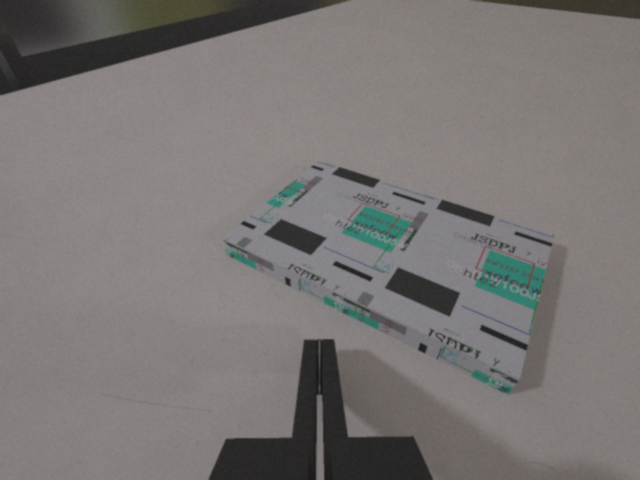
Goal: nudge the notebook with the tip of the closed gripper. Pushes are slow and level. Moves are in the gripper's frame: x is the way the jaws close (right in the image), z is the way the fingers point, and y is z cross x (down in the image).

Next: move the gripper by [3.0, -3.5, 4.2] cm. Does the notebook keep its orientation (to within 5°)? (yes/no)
yes
